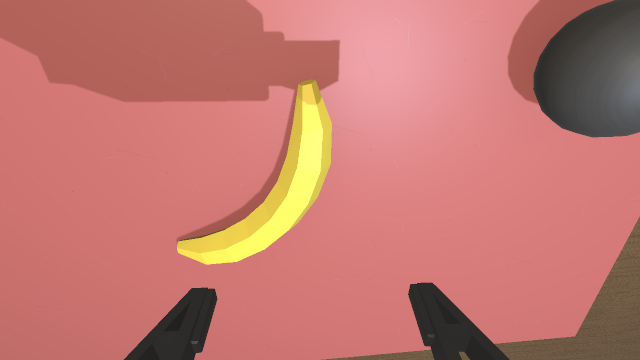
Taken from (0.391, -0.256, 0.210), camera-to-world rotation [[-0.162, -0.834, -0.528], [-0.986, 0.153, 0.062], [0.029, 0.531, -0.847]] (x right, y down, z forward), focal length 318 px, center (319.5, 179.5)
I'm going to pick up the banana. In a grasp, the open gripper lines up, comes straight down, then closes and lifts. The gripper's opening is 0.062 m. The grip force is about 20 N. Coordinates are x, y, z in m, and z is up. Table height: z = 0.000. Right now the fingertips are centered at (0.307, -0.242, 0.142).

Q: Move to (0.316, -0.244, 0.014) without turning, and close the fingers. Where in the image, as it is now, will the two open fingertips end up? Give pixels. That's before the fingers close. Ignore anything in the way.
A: (263, 119) and (358, 118)

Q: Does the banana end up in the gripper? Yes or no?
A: No

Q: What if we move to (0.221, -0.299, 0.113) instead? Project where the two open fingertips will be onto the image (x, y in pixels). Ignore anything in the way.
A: (389, 339) and (504, 336)

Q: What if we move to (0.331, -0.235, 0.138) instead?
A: (170, 232) and (379, 229)

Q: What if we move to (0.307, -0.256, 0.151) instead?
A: (253, 311) and (461, 306)

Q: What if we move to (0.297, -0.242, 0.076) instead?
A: (255, 199) and (375, 197)

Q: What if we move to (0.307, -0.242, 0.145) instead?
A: (214, 301) and (411, 296)

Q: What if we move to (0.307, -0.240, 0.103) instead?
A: (234, 217) and (379, 214)

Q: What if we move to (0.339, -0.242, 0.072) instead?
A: (231, 119) and (367, 118)

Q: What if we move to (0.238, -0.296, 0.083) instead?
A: (370, 272) and (475, 270)
